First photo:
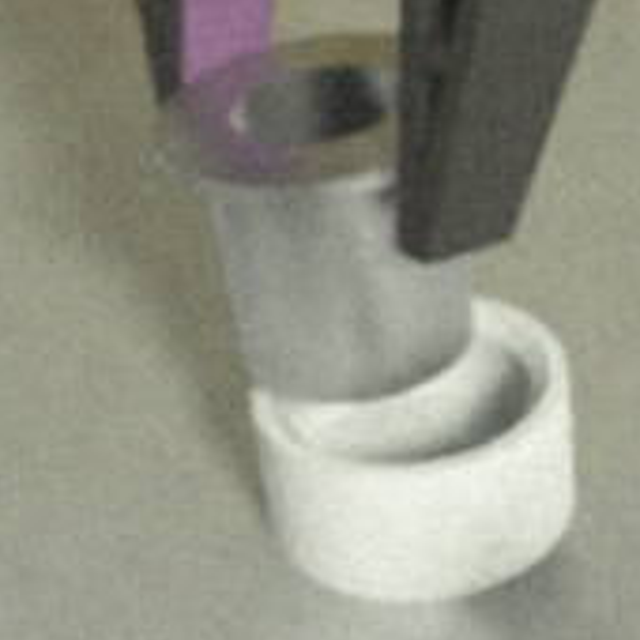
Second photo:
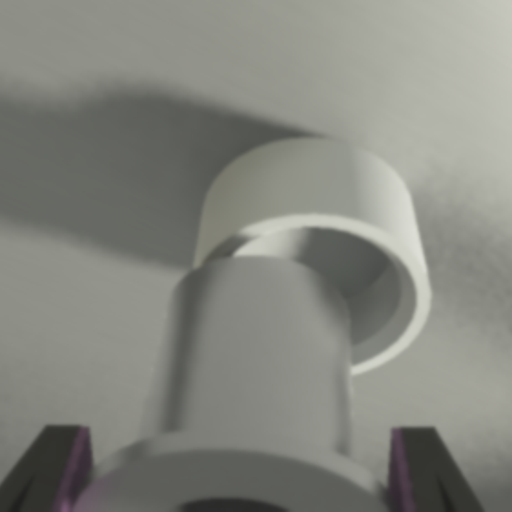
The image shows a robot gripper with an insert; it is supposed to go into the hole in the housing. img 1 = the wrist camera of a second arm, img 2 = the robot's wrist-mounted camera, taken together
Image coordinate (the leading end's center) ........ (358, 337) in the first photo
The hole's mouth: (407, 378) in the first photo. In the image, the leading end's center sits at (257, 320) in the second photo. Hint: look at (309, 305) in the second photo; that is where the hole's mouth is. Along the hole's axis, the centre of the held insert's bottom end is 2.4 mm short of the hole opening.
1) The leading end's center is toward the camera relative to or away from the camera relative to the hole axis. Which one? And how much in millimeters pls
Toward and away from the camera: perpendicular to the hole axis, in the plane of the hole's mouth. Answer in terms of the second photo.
away, 0.6 mm

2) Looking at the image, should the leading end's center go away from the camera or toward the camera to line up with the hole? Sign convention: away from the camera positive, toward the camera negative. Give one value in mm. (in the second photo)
-0.6

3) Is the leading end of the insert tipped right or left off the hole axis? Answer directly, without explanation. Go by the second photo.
right
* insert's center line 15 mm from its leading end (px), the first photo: (339, 223)
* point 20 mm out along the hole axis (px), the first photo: (390, 224)
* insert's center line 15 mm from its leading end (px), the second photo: (248, 418)
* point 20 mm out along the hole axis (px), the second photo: (313, 435)
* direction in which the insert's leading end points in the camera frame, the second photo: [0.04, -0.52, 0.85]
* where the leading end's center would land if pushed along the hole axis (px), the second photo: (258, 307)
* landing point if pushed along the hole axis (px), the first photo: (361, 355)

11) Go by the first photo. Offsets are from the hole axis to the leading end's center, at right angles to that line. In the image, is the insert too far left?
Yes

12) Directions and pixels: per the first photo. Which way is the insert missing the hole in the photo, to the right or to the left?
It's missing it to the left.
